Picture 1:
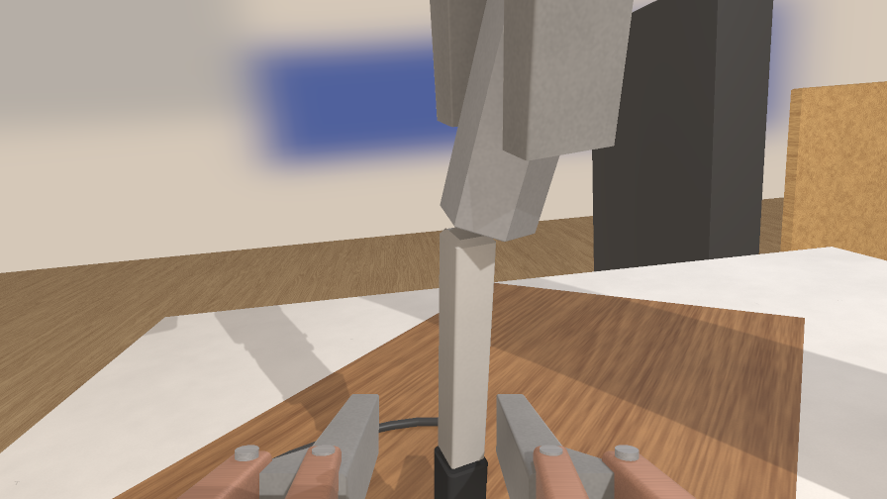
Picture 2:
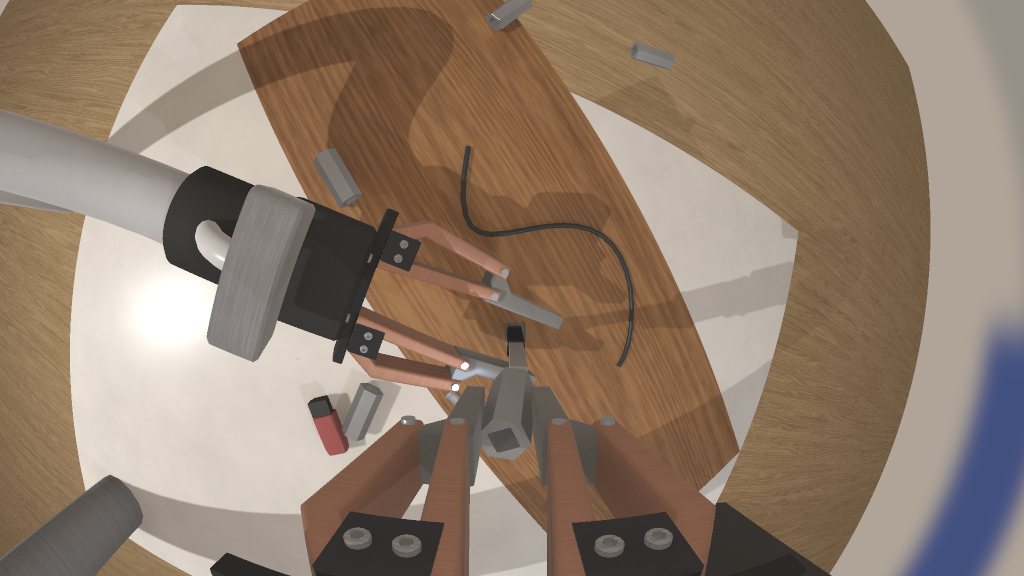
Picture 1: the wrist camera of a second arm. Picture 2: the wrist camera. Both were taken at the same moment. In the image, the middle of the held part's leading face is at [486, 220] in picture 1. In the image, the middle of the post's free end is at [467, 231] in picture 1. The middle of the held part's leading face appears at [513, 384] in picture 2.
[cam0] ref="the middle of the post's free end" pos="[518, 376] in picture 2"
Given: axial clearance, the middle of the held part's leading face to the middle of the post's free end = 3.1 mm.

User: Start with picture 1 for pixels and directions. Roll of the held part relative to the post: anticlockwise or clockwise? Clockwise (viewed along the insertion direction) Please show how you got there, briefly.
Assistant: Across its leading end, its midline runs from [455, 203] to [520, 238]
Matched to the post, that would run from [468, 203] to [507, 239]
So it's rolled about 23° anticlockwise
Final answer: Anticlockwise
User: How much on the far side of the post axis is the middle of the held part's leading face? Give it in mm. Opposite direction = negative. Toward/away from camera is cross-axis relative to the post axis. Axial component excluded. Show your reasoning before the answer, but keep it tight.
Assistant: Picture 1: leading end at [486, 220], post at [467, 231]
Picture 2: leading end at [513, 384], post at [518, 376]
Let g be the gap along the axis, d the offset away from picture 1's camera, and s the offset to the right in picture 1
s ≈ 4.0 mm
In picture 1 it looks 2.6 mm out along the axis: 0.92 g + 0.38 d - 0.01 s = 2.6
In picture 2 it looks -2.8 mm across the axis (right is positive): 0.83 d - 0.55 s = -2.8
Solving: g = 3.2 mm, d = -0.7 mm
Final answer: -0.7
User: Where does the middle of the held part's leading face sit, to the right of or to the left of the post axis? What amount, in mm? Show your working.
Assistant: Leading end at [486, 220], post at [467, 231]
Gap along the axis ≈ 3.1 mm
Pushed straight on, it lands at [485, 233]
Its miss has a component of 18.5 px to the right
Scale that way ≈ 4.66 px/mm
Offset = 18.5 / 4.66 = 4.0 mm
Final answer: 4.0 mm right
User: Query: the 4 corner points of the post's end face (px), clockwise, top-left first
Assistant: [443, 228], [475, 223], [492, 235], [458, 241]
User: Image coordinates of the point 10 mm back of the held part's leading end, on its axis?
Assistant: [498, 175]
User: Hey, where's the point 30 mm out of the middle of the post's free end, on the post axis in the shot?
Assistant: [471, 87]
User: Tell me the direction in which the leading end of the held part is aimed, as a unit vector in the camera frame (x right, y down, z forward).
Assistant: [-0.21, 0.88, 0.42]
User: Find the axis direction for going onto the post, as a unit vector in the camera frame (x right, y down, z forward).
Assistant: [-0.01, 0.91, 0.41]
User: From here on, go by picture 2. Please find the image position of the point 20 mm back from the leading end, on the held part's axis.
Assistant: [509, 405]
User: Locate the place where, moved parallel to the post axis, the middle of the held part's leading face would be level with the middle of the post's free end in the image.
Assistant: [513, 382]
